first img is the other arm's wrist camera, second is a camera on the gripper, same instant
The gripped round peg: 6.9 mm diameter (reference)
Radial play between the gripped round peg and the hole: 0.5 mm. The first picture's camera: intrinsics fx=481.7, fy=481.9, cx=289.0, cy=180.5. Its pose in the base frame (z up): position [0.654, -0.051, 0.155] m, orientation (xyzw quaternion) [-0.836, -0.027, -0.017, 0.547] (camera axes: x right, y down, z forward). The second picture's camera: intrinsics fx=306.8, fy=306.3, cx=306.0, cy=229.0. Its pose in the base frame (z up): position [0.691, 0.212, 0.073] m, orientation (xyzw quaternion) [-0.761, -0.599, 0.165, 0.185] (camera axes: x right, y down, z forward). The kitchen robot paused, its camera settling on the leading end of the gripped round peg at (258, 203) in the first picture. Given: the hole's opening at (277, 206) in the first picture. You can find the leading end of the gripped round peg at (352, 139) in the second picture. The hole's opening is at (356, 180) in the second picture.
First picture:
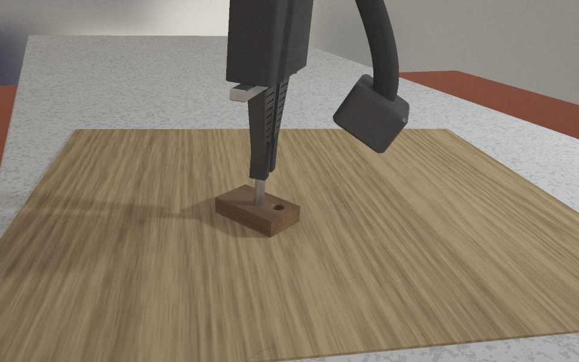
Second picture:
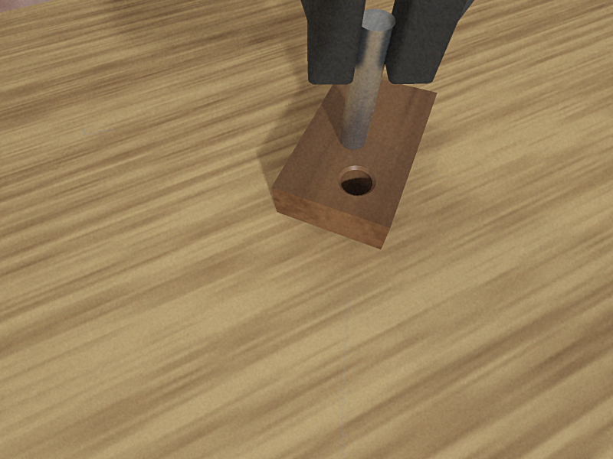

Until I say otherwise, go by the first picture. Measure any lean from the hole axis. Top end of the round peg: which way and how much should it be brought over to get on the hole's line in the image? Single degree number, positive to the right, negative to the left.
-2°

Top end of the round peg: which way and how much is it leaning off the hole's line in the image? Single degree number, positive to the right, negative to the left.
2°

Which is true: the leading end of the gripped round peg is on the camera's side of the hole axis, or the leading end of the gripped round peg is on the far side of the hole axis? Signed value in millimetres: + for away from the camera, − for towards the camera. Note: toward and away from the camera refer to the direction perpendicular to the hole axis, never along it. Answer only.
3.6

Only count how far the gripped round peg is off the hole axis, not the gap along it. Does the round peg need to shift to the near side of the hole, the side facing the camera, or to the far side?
near
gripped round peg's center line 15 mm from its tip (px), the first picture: (260, 182)
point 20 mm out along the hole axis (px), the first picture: (279, 179)
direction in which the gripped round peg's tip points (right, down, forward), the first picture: [-0.10, 0.92, 0.37]
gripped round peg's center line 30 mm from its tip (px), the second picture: (375, 22)
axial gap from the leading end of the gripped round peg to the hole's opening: 0.3 mm
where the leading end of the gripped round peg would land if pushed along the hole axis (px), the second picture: (352, 140)
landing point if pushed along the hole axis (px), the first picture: (258, 203)

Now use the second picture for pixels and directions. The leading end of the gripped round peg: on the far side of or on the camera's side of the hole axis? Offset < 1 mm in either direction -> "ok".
far side

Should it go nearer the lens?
Yes

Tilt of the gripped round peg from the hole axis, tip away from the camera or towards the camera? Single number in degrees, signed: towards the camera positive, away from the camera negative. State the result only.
-1
